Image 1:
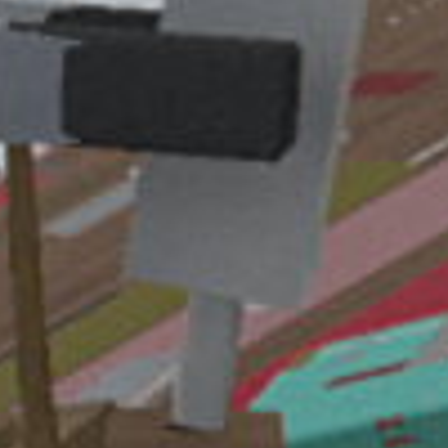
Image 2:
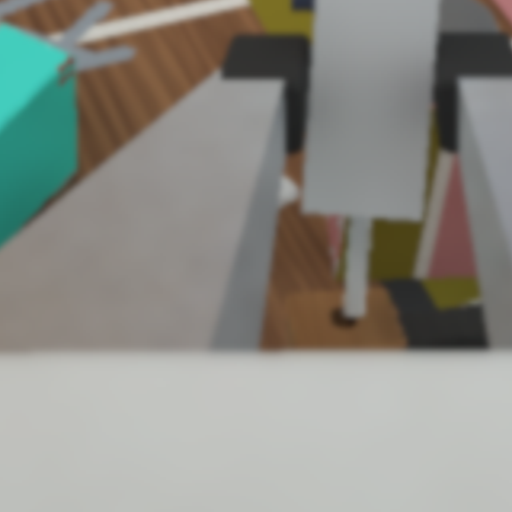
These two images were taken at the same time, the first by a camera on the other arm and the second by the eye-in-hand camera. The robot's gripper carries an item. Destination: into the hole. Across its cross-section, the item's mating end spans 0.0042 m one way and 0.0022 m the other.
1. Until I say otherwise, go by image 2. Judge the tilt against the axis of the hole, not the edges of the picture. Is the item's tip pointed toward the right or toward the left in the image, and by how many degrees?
Toward the left, 4°
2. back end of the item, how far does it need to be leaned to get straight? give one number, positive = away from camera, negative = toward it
-10°
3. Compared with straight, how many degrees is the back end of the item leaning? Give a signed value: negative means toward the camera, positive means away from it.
+10°
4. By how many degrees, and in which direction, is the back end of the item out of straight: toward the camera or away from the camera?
10°, away from the camera
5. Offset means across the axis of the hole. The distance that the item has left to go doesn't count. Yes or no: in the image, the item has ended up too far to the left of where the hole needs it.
No
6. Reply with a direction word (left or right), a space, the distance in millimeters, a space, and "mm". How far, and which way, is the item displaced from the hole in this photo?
right 1.1 mm
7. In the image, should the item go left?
Yes
